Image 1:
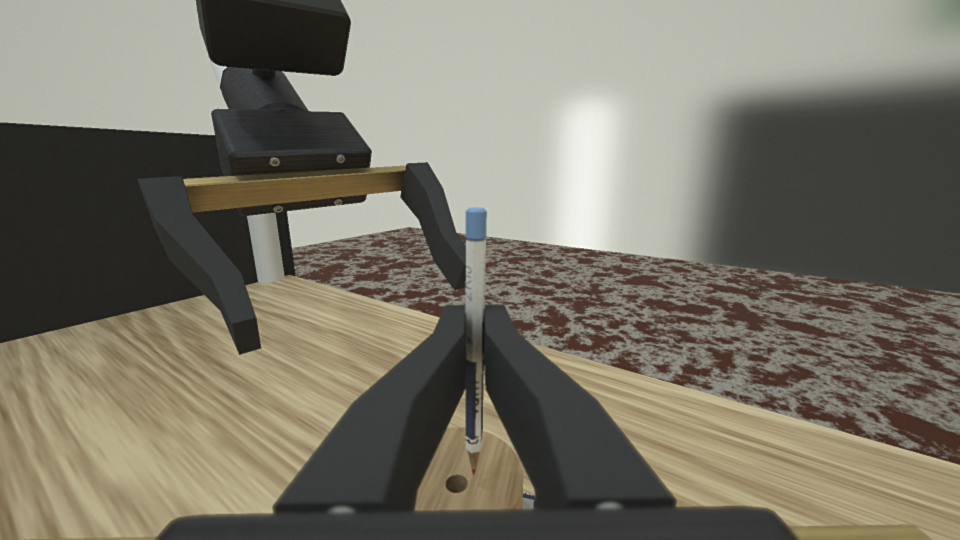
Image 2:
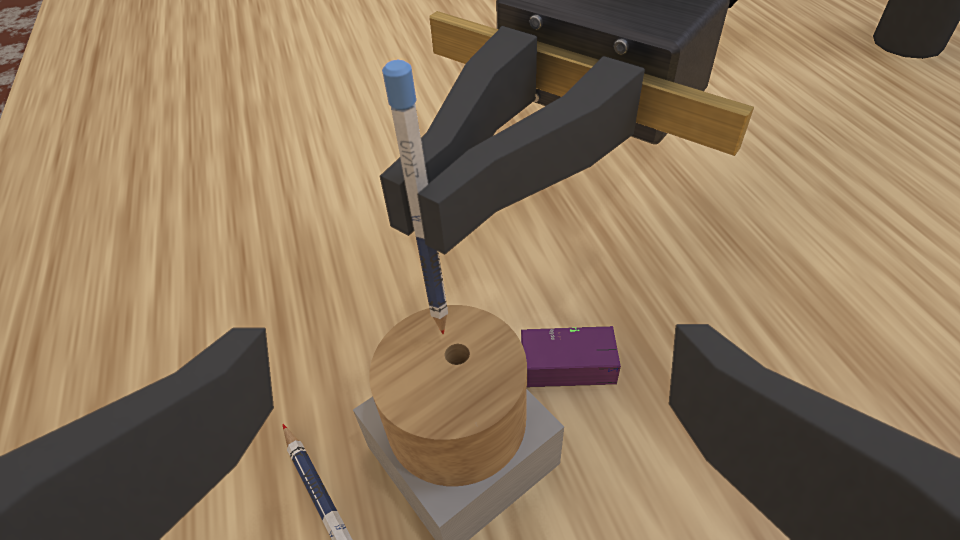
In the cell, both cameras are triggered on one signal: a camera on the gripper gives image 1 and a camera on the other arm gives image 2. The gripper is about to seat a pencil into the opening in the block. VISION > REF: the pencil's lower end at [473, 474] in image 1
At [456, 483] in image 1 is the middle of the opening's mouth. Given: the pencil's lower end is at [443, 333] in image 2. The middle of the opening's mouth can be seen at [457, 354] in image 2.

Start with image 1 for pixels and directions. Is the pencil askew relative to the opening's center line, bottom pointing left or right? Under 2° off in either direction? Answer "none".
none
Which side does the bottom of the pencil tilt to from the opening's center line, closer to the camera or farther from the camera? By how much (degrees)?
0°
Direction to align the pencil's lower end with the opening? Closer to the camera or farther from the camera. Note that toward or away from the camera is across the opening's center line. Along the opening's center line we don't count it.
Farther
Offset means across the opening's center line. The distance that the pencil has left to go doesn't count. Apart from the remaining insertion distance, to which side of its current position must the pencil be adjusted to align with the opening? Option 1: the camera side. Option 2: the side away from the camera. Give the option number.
2
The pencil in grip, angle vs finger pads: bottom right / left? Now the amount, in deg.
Left, 1°
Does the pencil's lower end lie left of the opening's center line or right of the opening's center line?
Right
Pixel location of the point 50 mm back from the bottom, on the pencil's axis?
[474, 363]
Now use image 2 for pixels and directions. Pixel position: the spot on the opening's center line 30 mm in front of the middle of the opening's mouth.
[450, 303]
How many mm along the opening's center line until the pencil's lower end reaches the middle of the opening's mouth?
5.9 mm
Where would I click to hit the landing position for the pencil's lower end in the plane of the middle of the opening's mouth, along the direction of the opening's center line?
[444, 342]
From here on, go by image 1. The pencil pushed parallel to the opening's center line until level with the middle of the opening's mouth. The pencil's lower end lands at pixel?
[473, 486]
